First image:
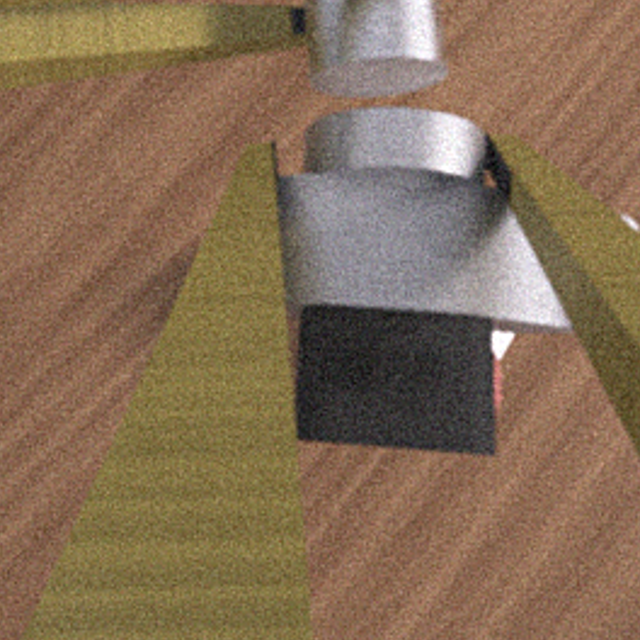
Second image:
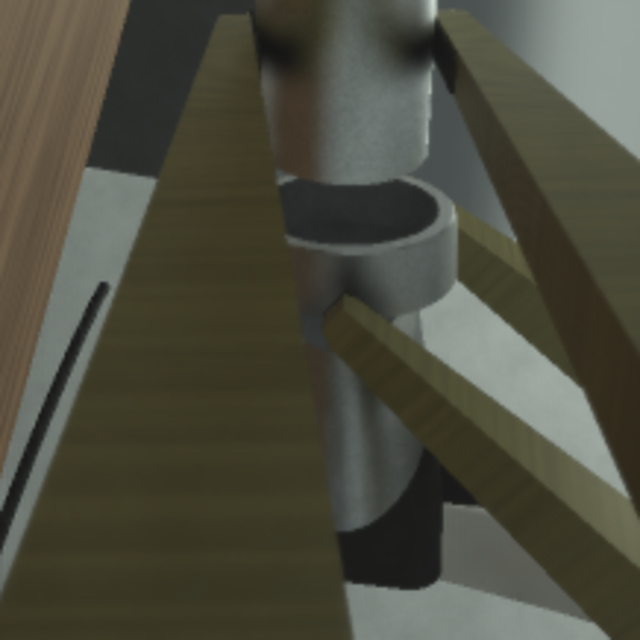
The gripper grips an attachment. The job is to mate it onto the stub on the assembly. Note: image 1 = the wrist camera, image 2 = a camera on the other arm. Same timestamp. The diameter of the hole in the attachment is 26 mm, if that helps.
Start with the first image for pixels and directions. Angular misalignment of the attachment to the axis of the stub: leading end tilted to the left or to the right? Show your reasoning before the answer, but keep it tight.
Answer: Leading end at (393, 136)
30 mm back along its center line: (390, 316)
If it were straight, that would be at (410, 318)
The difference has a component of 19.2 px to the left
At about 6.31 px/mm, that's 19.2 / 6.31 = 3.0 mm
Its back end leans asin(3.0 / 30) = 6° that way, so its leading end points to the right
Final answer: right
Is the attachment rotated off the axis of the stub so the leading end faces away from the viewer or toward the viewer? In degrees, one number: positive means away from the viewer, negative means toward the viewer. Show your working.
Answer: If it were straight, the attachment would be seen about 77° from end-on
It's seen about 72° from end-on
Its back end leans 77 - 72 = 5° toward the viewer, so its leading end points away from the viewer
Final answer: 5
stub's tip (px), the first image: (378, 78)
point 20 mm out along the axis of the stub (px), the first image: (388, 191)
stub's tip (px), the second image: (339, 142)
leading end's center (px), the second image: (347, 206)
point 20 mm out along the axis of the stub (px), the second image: (335, 266)
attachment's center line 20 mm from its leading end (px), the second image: (351, 334)
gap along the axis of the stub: 10.8 mm
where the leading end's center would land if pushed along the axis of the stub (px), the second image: (349, 138)
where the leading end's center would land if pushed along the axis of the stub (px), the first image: (388, 75)
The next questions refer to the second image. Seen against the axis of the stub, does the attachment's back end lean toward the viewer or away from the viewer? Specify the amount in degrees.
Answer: 7° toward
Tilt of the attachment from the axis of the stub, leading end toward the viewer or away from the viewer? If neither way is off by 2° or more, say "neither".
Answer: away
